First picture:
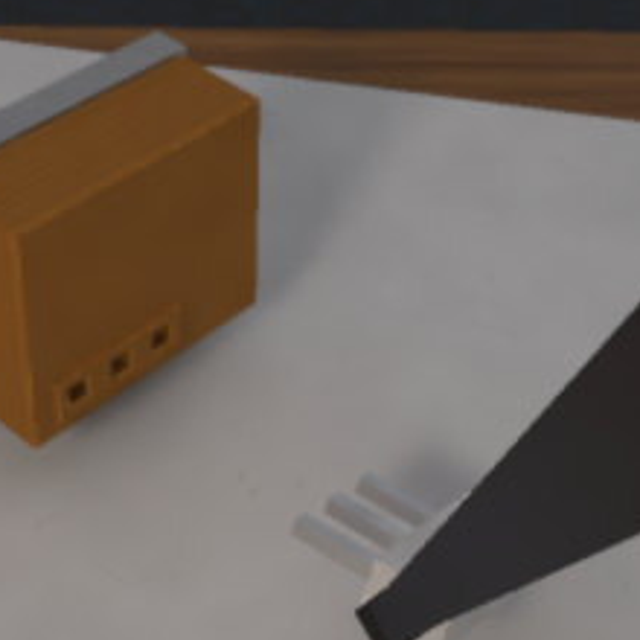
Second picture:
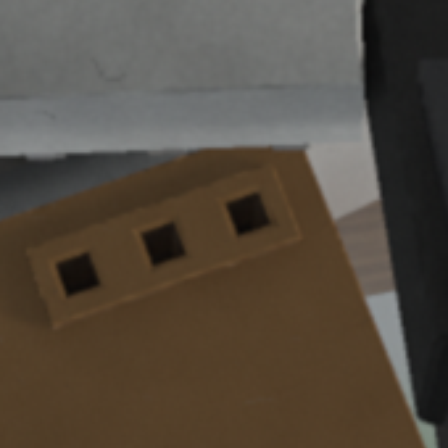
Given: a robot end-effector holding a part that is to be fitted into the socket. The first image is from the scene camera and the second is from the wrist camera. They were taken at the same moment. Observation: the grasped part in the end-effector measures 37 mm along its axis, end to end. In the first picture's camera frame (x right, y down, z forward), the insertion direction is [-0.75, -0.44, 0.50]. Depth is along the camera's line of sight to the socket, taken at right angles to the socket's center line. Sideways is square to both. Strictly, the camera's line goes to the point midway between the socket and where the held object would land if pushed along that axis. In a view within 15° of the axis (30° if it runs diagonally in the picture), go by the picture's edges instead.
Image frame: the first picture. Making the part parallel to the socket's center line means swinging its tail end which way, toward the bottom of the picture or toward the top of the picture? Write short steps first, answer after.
Leading end at (330, 501)
10 mm back along its center line: (372, 526)
If it were straight, that would be at (369, 528)
The difference has a component of 3.9 px toward the top of the picture
At about 5.21 px/mm, that's 3.9 / 5.21 = 0.7 mm
Its tail end leans asin(0.7 / 10) = 4° that way, so its leading end points toward the bottom of the picture
Answer: down

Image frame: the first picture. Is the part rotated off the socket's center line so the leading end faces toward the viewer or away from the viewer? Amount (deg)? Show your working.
If it were straight, the part would be seen about 65° from end-on
It's seen about 70° from end-on
Its tail end leans 70 - 65 = 5° away from the viewer, so its leading end points toward the viewer
Answer: toward, 5 degrees

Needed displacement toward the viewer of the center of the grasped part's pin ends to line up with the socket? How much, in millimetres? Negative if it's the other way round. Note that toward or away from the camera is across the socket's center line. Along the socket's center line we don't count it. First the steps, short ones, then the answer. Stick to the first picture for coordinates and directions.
Leading end at (330, 501), socket at (122, 365)
Gap along the axis ≈ 59.4 mm
Pushed straight in, it lands at (125, 357)
Its miss has a component of 2.2 px toward the viewer
Scale that way ≈ 2.61 px/mm
Offset = 2.2 / 2.61 = 0.8 mm
Answer: -0.8

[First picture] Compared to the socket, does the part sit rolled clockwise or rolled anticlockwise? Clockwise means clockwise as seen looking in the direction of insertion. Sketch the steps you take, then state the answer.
Across its leading end, its midline runs from (328, 509) to (333, 494)
Matched to the socket, that would run from (330, 508) to (331, 495)
So it's rolled about 20° clockwise
Answer: clockwise
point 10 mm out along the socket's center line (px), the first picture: (154, 388)
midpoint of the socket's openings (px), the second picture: (163, 242)
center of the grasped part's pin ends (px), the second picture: (167, 136)
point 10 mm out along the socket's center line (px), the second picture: (164, 226)
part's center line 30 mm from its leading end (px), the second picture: (129, 41)
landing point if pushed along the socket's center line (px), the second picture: (161, 257)
